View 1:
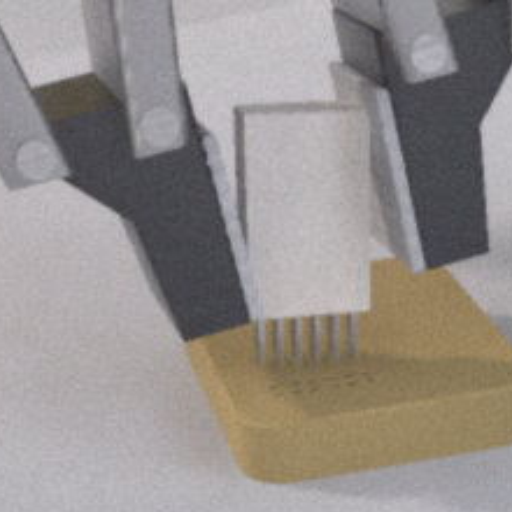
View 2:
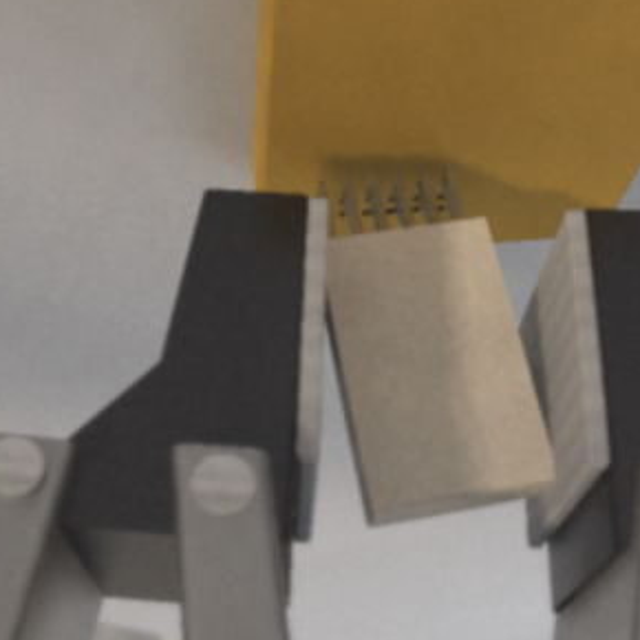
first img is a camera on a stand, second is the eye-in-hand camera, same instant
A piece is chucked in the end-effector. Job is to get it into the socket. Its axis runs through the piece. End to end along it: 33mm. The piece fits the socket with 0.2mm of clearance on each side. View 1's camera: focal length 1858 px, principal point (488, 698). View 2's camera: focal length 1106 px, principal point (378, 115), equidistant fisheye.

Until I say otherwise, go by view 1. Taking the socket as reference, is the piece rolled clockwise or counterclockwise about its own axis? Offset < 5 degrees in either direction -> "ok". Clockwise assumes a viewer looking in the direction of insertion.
ok
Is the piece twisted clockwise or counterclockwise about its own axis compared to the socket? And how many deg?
2 degrees counterclockwise
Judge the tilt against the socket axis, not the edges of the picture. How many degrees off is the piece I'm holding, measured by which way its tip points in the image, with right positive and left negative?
-4°
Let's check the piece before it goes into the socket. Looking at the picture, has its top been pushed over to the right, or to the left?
Right
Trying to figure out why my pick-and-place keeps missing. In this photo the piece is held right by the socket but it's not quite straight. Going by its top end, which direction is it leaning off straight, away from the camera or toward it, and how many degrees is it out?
Away from the camera, 3°
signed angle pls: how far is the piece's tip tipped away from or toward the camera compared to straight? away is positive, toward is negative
-3°
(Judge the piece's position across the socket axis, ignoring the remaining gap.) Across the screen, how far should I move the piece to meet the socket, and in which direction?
2 mm to the right
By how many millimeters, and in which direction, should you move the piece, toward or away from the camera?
6 mm toward the camera
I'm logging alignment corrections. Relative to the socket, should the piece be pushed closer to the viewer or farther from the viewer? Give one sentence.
It should be pushed closer to the viewer.
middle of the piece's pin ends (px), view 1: (306, 359)
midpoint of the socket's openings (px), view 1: (322, 382)
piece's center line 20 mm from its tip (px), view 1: (303, 212)
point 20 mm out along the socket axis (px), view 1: (309, 236)
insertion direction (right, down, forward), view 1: [0.04, 0.84, 0.55]
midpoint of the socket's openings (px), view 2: (381, 206)
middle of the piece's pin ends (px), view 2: (384, 181)
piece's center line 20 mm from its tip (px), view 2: (428, 365)
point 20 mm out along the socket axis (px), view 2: (405, 386)
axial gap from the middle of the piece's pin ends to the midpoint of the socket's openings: 1 mm
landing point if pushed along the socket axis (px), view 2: (383, 174)
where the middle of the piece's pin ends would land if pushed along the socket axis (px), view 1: (306, 365)
